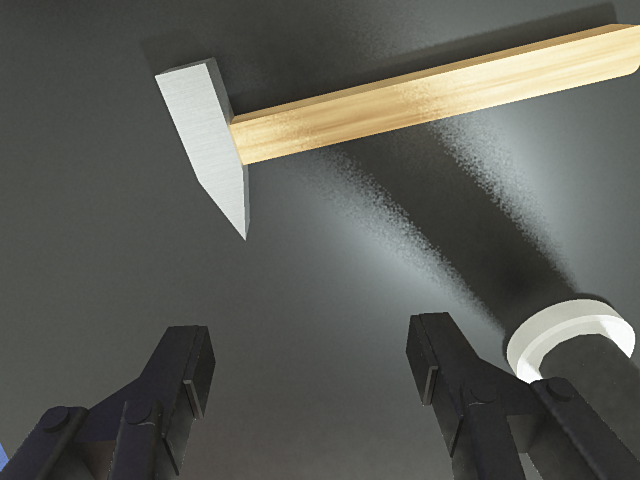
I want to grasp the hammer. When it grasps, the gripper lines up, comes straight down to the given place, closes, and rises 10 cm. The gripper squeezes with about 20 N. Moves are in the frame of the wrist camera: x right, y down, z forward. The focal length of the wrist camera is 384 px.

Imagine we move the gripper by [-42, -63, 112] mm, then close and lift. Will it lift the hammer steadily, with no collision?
Yes
